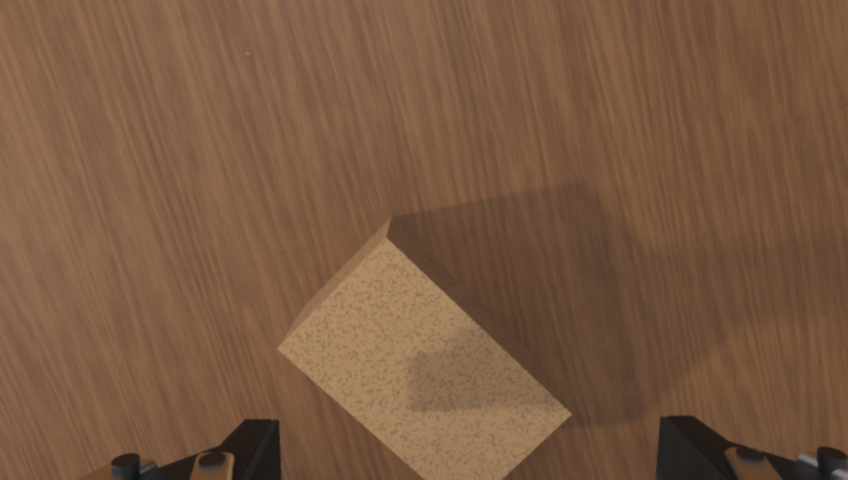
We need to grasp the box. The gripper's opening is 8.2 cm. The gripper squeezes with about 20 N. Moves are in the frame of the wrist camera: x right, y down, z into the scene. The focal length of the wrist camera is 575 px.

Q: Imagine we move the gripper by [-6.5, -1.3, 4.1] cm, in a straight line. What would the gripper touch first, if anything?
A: The box

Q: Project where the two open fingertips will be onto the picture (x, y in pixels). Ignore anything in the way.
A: [91, 352] and [377, 351]

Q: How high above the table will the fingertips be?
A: 1.9 cm

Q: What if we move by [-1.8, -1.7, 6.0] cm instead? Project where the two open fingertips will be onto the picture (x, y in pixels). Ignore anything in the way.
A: [270, 328] and [525, 326]
